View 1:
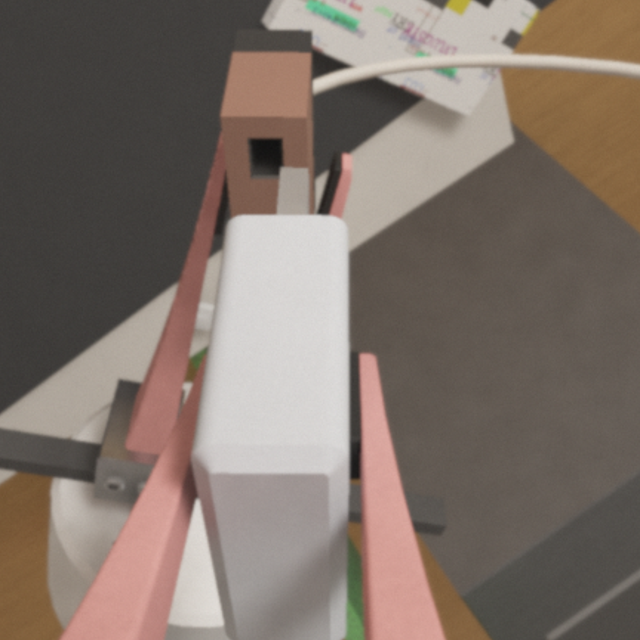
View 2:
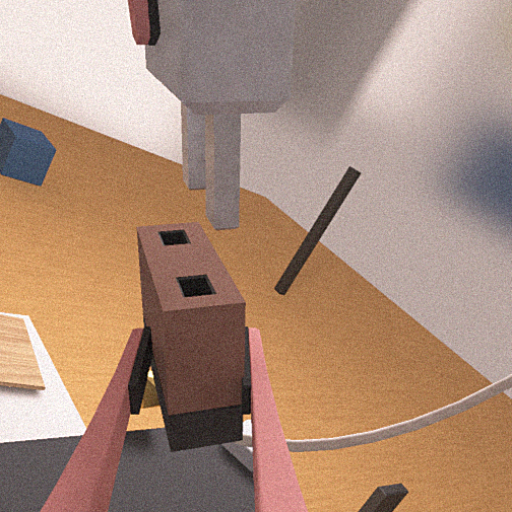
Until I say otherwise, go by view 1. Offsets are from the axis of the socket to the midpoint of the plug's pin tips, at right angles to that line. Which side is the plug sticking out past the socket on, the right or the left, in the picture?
right
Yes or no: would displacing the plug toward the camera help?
No
